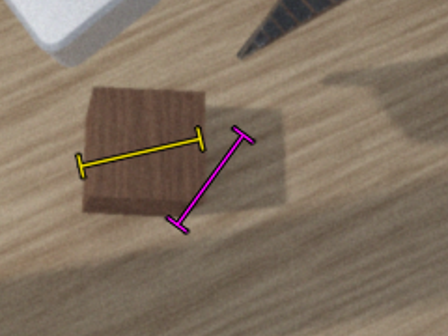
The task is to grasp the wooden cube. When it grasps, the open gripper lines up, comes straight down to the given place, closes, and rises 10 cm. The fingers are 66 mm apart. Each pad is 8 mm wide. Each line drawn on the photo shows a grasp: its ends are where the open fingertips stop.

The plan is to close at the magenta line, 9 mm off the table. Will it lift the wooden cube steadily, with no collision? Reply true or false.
false
